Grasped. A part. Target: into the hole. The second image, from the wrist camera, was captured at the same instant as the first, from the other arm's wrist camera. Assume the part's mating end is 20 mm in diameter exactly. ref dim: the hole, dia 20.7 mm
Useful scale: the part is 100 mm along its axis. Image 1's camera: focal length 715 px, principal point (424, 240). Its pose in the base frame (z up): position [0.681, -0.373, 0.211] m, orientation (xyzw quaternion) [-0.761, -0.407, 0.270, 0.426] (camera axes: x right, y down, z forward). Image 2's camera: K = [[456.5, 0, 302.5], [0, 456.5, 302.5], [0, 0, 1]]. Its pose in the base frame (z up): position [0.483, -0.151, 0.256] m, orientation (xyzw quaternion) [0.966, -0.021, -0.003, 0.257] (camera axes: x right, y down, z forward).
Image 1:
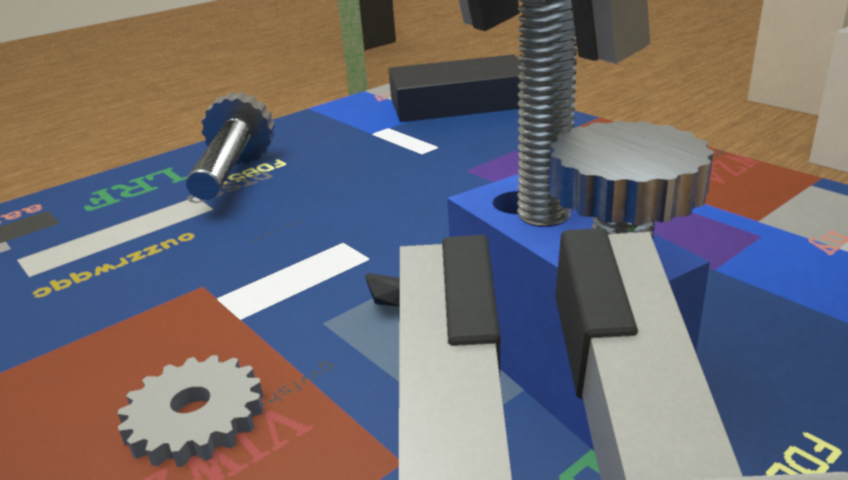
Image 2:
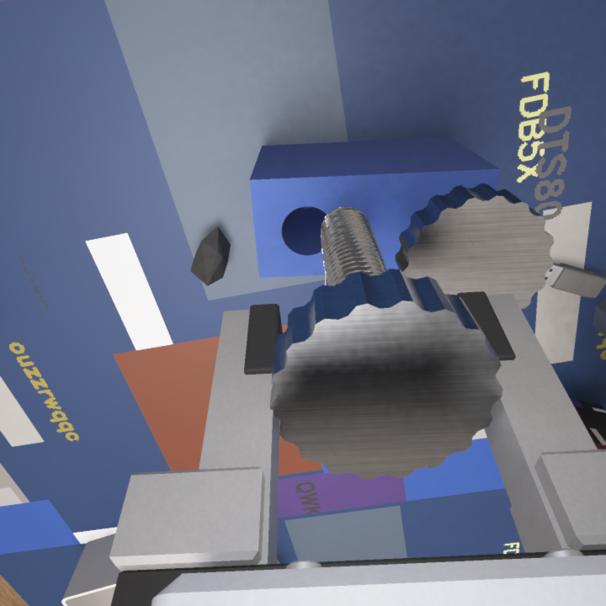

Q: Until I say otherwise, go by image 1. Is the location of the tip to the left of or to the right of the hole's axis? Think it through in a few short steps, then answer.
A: Tip at (544, 215), hole at (518, 202)
Gap along the axis ≈ 0.2 mm
Pushed straight in, it lands at (544, 216)
Its miss has a component of 25.4 px to the right
Scale that way ≈ 2.64 px/mm
Offset = 25.4 / 2.64 = 9.6 mm
Final answer: Right
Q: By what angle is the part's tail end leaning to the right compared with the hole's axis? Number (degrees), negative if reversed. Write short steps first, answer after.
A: Tip at (544, 215)
50 mm back along its center line: (546, 85)
If it were straight, that would be at (546, 85)
The difference has a component of 0.2 px to the right
At about 2.98 px/mm, that's 0.2 / 2.98 = 0.1 mm
Its tail end leans asin(0.1 / 50) = 0° that way
Final answer: 0
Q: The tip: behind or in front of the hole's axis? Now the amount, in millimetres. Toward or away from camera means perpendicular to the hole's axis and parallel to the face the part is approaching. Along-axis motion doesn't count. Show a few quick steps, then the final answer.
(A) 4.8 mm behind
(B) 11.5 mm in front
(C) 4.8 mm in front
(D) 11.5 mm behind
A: Image 1: tip at (544, 215), hole at (518, 202)
Image 2: tip at (344, 229), hole at (307, 231)
Let g be the gap along the axis, d the offset away from image 1's camera, and s the offset to the right in image 1
s ≈ 9.6 mm
In image 1 it looks -5.1 mm out along the axis: 0.89 g + 0.45 d - 0.01 s = -5.1
In image 2 it looks 15.0 mm across the axis (right is positive): -0.78 d + 0.63 s = 15.0
Solving: g = 0.2 mm, d = -11.5 mm
Final answer: B
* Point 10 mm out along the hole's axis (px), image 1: (518, 179)
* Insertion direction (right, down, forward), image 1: [0.06, 0.87, 0.49]
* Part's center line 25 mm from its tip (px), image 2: (350, 255)
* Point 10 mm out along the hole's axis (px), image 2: (307, 241)
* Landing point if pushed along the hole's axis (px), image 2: (344, 229)
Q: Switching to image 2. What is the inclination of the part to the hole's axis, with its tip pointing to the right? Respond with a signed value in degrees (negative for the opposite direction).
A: 0
